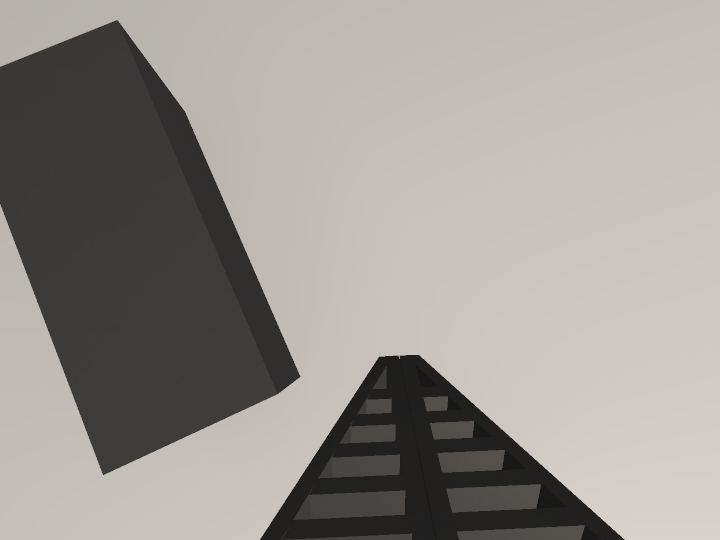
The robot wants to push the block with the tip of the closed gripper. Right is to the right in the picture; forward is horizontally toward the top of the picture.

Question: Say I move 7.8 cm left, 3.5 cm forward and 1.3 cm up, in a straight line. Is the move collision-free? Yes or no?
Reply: No
